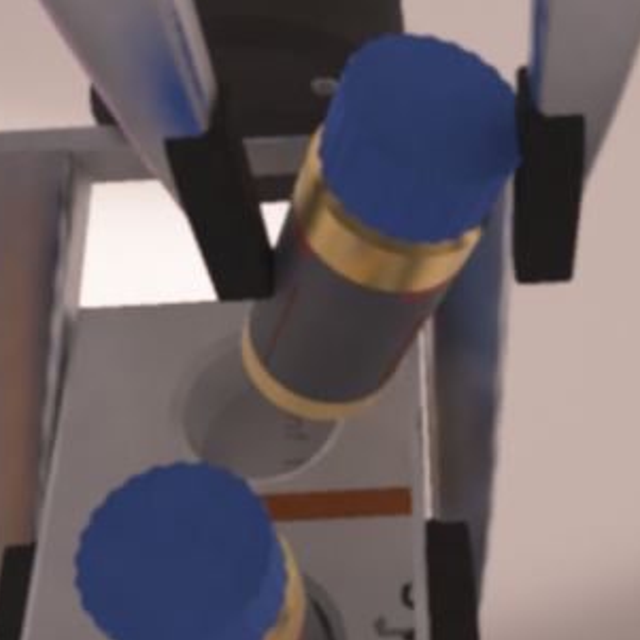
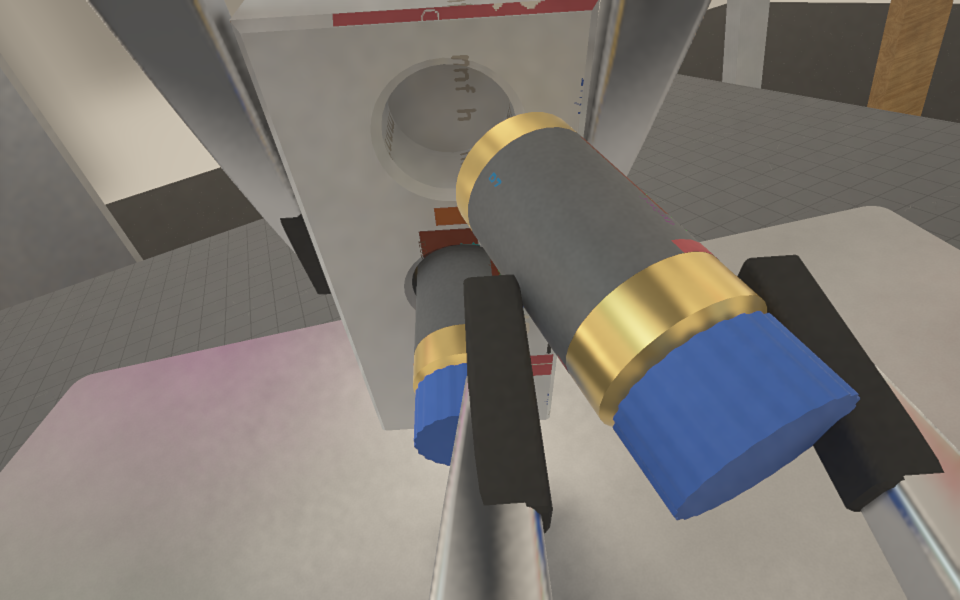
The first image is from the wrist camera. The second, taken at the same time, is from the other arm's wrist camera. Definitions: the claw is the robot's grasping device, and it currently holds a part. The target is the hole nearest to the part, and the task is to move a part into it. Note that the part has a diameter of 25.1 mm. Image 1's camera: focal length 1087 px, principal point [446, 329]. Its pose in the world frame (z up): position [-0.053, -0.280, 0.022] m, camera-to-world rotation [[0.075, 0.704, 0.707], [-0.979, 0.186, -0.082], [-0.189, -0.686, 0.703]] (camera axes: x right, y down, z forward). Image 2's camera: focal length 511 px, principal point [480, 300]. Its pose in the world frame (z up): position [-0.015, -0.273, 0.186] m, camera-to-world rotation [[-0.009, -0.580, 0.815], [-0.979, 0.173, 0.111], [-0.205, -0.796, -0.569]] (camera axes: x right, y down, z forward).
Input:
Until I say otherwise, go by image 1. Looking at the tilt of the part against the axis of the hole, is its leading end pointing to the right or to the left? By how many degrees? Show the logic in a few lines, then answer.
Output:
Leading end at [315, 356]
50 mm back along its center line: [407, 168]
If it were straight, that would be at [262, 152]
The difference has a component of 133.1 px to the right
At about 7.78 px/mm, that's 133.1 / 7.78 = 17.1 mm
Its back end leans asin(17.1 / 50) = 20° that way, so its leading end points to the left
=> Left, 20°
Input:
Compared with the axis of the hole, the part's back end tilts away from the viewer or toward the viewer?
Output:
Toward
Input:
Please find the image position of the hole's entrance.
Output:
[259, 402]
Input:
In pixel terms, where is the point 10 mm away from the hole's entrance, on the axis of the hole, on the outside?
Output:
[248, 374]
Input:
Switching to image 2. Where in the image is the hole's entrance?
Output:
[449, 137]
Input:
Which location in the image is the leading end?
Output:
[513, 172]
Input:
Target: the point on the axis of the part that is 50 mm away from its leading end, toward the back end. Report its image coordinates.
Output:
[692, 378]
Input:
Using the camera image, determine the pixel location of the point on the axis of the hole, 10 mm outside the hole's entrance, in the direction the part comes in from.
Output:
[450, 164]
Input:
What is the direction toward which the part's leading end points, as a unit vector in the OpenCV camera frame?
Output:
[-0.41, -0.68, 0.61]
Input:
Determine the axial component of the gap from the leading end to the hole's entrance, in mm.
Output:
14.1 mm
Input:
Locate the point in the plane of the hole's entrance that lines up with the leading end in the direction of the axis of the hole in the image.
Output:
[507, 132]
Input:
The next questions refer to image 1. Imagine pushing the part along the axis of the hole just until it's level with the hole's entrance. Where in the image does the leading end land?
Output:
[326, 398]
